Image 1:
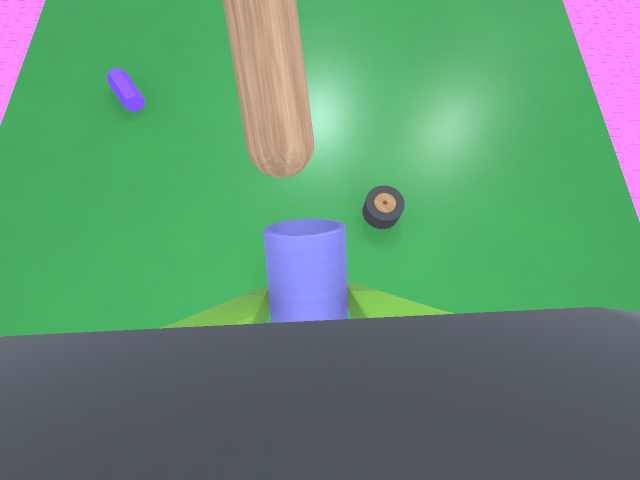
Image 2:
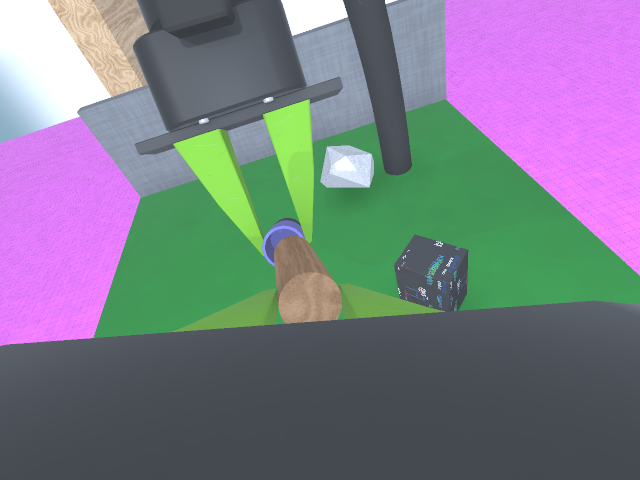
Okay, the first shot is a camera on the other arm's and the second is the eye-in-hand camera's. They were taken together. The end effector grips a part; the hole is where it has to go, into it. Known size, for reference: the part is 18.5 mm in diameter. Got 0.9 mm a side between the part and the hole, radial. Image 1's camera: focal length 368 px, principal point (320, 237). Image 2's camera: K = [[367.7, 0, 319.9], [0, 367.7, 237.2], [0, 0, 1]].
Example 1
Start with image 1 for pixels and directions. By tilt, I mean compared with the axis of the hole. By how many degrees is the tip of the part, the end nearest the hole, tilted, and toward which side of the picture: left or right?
4° to the right

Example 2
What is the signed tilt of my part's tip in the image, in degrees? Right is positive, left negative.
4°

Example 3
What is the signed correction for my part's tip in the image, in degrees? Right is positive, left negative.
-4°

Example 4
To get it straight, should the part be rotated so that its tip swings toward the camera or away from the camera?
Away from the camera

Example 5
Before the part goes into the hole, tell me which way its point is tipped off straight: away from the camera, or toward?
Toward

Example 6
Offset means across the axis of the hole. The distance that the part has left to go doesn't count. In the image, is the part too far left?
Yes

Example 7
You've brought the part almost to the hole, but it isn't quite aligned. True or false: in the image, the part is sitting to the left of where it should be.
True

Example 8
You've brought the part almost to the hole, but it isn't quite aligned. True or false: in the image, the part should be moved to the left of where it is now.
False

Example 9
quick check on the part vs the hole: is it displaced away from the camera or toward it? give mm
away from the camera, 1.4 mm
